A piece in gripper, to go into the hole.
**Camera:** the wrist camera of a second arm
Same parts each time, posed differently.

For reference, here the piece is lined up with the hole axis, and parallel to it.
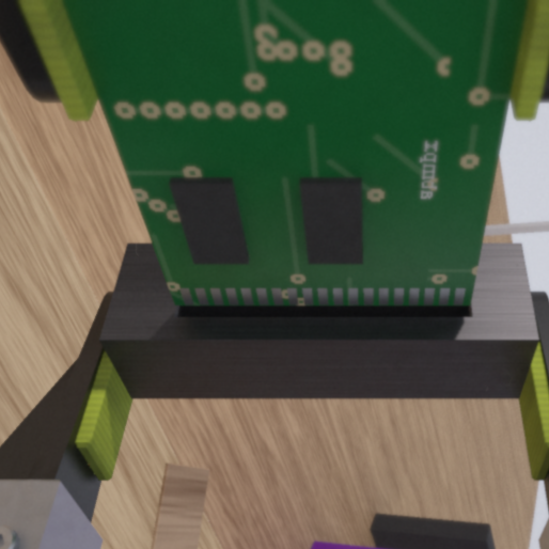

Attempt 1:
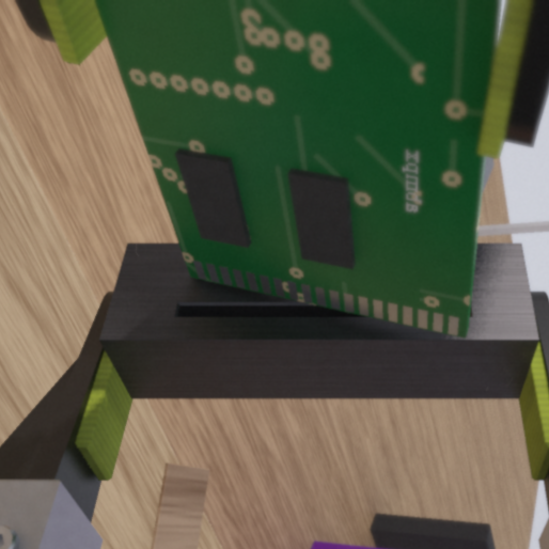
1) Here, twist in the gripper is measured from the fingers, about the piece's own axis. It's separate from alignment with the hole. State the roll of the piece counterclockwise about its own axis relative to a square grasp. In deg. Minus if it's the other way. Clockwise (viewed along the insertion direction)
0
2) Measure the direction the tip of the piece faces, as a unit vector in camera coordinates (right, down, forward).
[0.04, 0.67, 0.74]

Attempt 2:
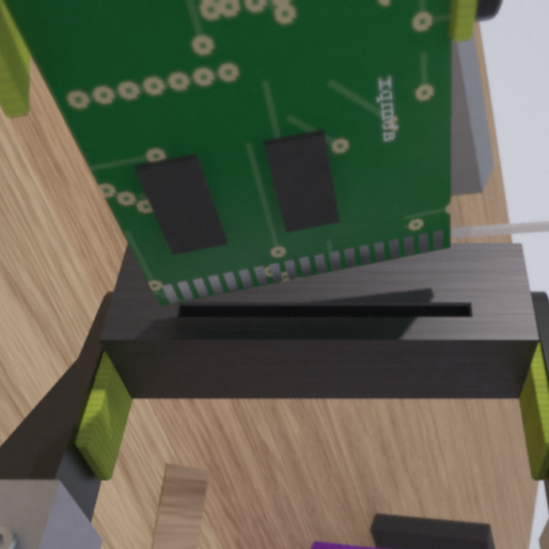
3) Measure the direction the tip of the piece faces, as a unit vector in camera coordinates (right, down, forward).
[0.08, 0.63, 0.77]

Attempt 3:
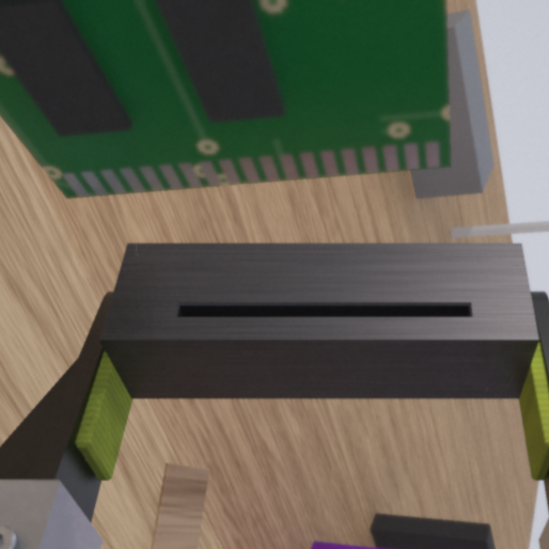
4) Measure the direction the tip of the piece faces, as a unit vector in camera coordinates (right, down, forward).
[0.12, 0.50, 0.86]
